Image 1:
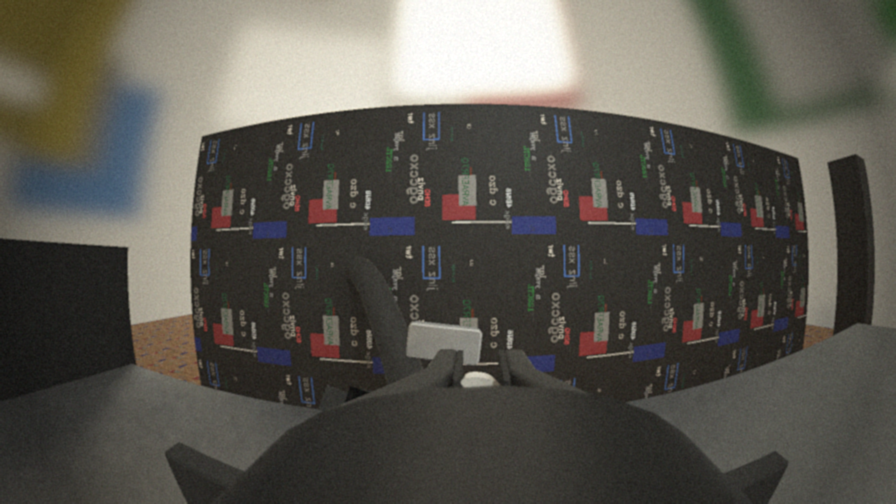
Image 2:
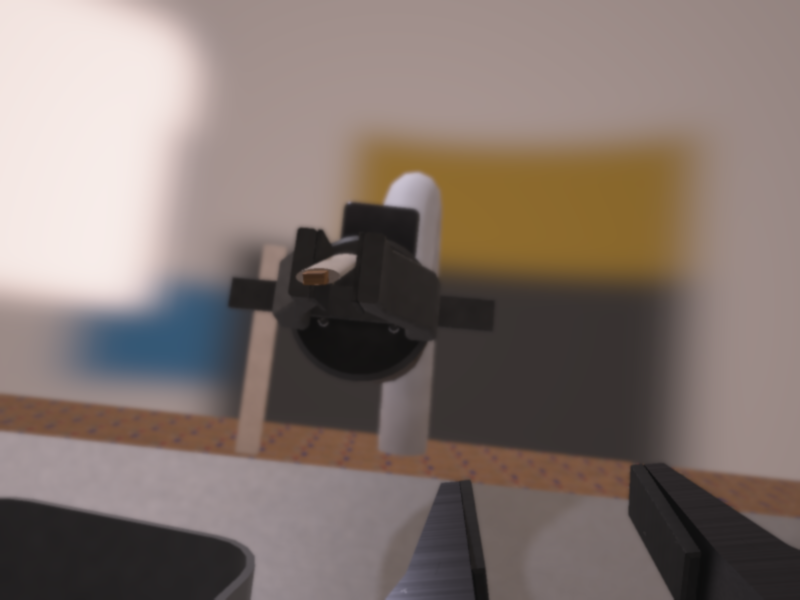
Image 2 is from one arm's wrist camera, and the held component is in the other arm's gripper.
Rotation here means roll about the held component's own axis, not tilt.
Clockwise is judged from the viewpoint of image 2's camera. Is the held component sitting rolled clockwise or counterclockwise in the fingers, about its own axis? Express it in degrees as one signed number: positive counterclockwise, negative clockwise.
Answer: 7
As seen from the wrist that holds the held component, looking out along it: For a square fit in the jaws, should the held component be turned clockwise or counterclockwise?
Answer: Counterclockwise
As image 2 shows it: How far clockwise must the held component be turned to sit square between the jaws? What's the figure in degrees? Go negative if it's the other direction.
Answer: 7
